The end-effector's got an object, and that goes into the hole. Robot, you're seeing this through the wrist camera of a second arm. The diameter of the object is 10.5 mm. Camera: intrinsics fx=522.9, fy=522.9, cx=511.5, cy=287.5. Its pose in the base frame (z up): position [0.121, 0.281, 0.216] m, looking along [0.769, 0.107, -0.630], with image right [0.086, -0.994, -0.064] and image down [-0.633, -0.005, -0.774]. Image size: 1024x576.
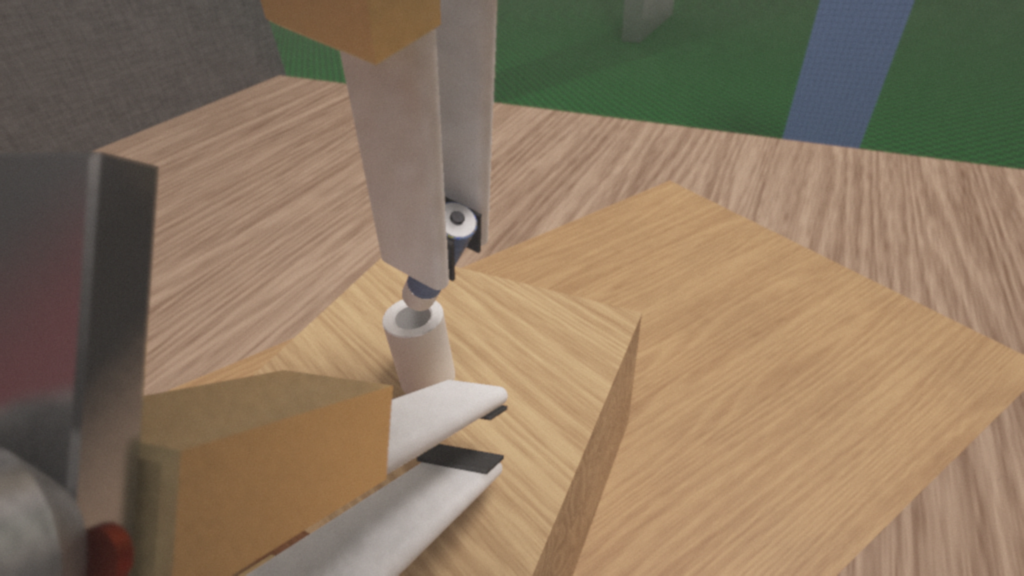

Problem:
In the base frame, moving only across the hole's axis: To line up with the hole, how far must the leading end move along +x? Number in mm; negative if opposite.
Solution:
3.0
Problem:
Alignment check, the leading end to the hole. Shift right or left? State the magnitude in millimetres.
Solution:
Left, 3.3 mm
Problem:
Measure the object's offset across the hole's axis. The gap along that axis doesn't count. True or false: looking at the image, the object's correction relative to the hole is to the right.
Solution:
False
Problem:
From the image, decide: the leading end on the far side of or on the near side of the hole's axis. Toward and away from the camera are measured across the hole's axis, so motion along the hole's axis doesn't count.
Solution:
Near side
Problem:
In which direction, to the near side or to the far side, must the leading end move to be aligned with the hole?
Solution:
Far side
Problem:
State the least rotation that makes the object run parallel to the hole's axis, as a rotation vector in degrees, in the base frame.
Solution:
[-27, 21, 0]
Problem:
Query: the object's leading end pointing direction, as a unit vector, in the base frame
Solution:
[0.34, 0.44, -0.83]
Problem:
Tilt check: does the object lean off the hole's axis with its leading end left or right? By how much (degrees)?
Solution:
Left, 16.5 deg
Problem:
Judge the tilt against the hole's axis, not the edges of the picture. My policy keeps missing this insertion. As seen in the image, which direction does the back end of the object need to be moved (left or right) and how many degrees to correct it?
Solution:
Left, 16.5 degrees
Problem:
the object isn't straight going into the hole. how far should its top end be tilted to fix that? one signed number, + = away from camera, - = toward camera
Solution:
+29.9°
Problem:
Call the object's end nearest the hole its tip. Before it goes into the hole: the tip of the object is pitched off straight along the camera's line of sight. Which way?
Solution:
Away from the lens
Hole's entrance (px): (412, 315)
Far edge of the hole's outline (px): (410, 304)
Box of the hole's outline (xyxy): [394, 303, 430, 328]
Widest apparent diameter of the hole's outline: 37 px
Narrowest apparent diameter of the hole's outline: 23 px
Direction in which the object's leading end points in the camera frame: [-0.36, 0.43, 0.83]
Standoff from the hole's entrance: 11.1 mm
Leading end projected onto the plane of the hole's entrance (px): (424, 322)
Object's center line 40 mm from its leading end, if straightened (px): (391, 178)
